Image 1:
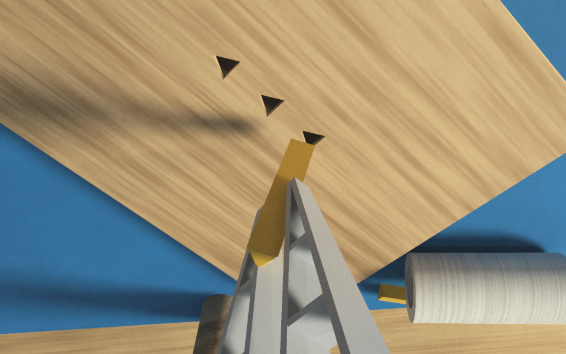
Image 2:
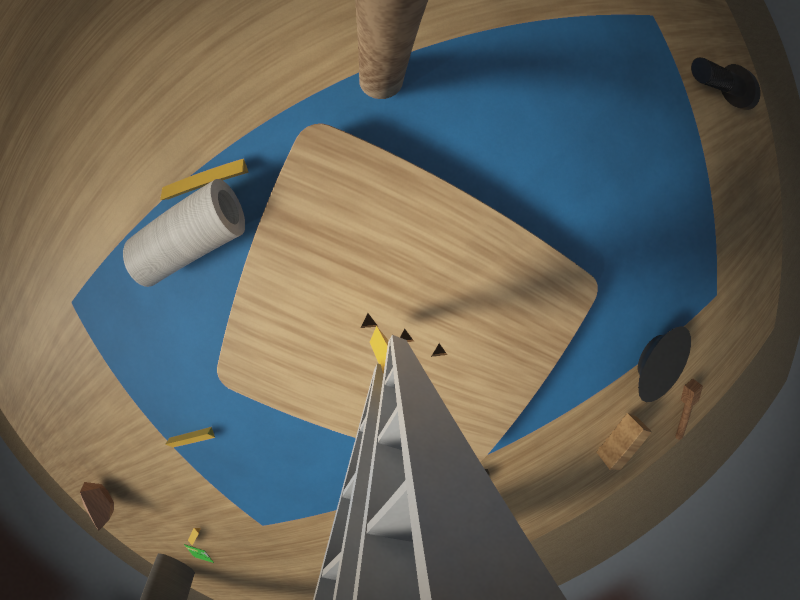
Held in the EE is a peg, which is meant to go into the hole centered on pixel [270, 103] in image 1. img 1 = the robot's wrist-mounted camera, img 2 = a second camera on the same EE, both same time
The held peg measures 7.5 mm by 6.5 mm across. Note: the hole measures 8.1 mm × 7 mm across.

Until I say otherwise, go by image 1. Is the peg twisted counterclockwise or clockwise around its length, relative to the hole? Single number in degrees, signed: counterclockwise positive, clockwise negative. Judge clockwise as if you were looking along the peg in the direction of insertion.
+2
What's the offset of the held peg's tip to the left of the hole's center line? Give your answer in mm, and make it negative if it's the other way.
-11
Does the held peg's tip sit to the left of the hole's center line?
No
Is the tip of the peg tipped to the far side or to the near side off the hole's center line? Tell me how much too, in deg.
Near side, 1°
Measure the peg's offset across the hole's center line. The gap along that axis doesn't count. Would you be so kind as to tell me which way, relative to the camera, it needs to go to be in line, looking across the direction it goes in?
Toward the camera
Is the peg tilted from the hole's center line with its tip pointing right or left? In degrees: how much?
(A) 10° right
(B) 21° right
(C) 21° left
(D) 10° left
A
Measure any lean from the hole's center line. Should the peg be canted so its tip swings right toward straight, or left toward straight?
Left
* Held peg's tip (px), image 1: (301, 147)
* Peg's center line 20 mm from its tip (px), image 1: (287, 186)
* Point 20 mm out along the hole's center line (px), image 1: (264, 138)
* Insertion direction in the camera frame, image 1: [0.06, -0.58, 0.81]
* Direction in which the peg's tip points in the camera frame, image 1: [0.23, -0.58, 0.78]
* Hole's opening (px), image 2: (405, 337)
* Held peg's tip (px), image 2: (377, 335)
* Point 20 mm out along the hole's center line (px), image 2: (410, 359)
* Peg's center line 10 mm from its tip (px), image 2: (382, 344)
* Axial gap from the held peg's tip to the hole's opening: 9 mm
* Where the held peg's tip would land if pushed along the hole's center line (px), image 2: (377, 326)
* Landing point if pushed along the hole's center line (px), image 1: (302, 131)
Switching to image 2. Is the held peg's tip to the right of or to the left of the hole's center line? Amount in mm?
Left, 11 mm
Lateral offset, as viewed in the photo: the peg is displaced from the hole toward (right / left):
Left
